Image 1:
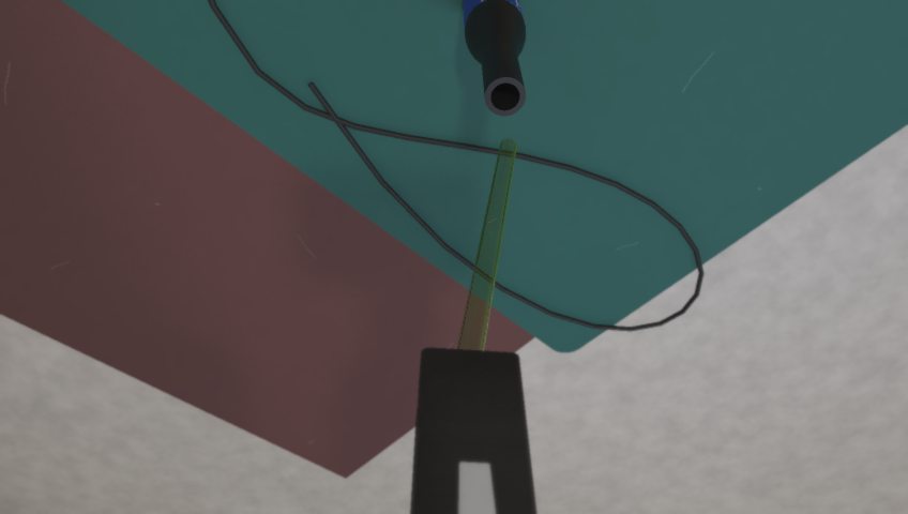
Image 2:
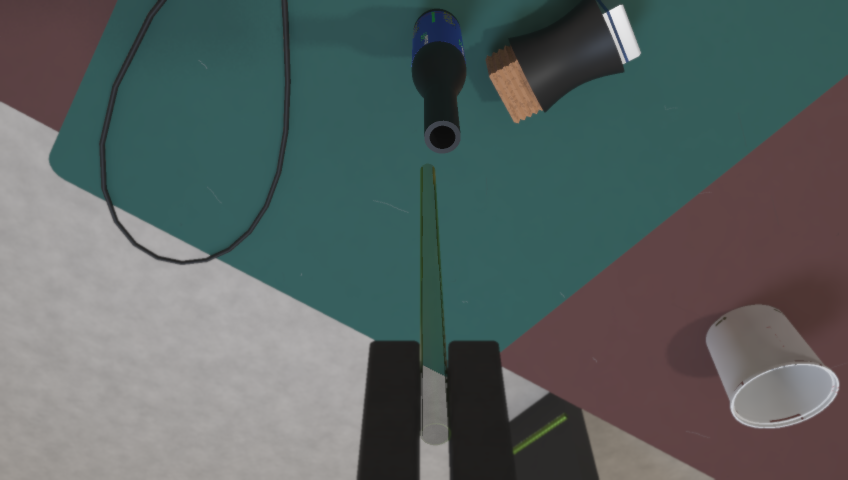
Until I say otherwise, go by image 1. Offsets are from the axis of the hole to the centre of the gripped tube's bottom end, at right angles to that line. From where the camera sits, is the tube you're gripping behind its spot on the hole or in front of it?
Behind

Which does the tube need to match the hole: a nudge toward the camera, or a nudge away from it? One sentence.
It needs a nudge toward the camera.

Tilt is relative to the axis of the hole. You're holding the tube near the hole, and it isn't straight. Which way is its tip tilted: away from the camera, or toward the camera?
away

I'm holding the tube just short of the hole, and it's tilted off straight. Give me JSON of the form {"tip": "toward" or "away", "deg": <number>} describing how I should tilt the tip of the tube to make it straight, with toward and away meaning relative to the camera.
{"tip": "toward", "deg": 3}

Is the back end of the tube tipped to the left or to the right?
left

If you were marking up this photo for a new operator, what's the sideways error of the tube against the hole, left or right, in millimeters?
Left, 1.2 mm

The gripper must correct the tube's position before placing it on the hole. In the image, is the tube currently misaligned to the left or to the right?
To the left

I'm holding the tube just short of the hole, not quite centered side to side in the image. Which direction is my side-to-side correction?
Rightward.
